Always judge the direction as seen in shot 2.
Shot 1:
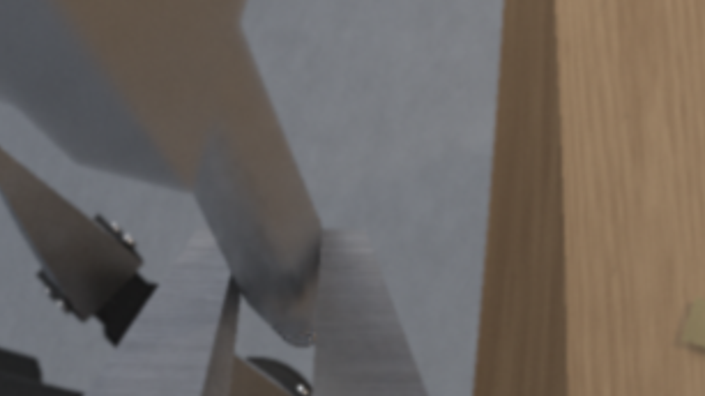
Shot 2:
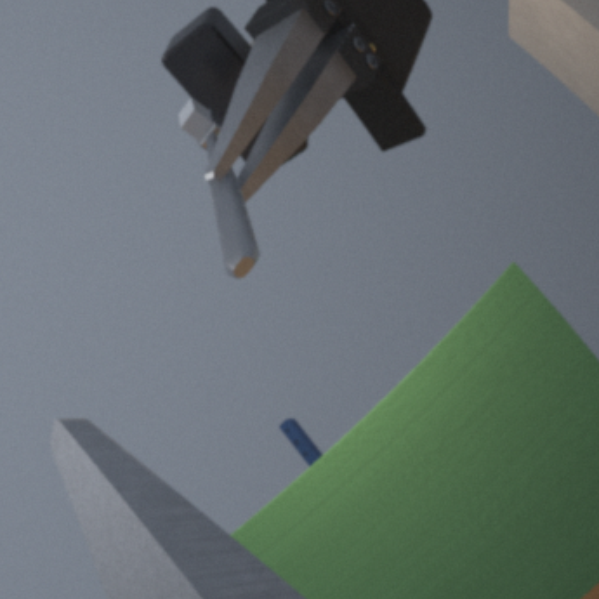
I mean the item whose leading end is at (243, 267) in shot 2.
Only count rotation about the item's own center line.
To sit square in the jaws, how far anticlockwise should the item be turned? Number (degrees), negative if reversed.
-13
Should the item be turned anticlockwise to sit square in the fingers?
No
